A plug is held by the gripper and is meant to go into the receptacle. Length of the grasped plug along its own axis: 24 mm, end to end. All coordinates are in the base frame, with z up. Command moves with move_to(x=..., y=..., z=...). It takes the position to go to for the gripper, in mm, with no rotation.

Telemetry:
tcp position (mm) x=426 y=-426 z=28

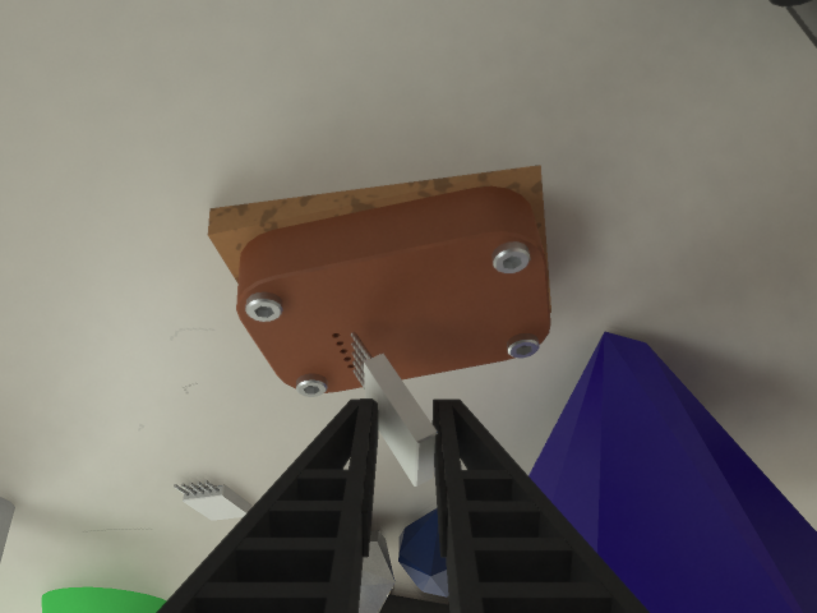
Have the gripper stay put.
move_to(x=426, y=-426, z=28)
